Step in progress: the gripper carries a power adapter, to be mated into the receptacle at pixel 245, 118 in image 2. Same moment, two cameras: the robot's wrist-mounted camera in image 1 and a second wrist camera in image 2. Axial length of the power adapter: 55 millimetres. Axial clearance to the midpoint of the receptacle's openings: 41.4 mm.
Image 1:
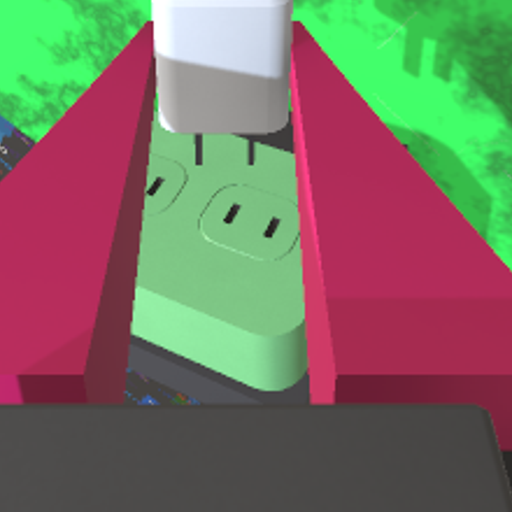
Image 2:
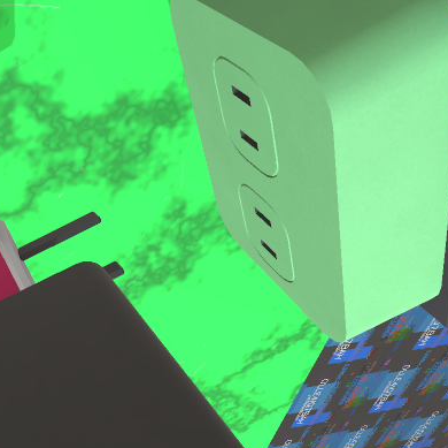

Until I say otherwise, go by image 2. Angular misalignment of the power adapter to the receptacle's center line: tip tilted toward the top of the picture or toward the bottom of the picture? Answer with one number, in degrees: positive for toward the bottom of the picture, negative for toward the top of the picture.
2.6
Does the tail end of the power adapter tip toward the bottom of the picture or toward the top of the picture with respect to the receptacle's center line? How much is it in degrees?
up, 2.6°
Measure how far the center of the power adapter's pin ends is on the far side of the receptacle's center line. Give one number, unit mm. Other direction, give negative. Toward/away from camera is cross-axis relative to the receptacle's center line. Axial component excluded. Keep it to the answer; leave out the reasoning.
-14
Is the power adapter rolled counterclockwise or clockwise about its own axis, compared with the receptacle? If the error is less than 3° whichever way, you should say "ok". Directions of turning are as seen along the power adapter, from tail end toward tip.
counterclockwise
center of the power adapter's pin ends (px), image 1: (225, 157)
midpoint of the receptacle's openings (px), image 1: (251, 220)
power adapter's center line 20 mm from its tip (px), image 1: (224, 94)
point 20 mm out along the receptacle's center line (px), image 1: (249, 170)
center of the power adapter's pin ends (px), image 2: (109, 241)
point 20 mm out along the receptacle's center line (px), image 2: (165, 162)
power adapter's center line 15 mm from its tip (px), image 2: (47, 272)
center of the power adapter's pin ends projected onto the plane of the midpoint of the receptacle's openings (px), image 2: (287, 144)
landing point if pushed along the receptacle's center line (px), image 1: (232, 267)
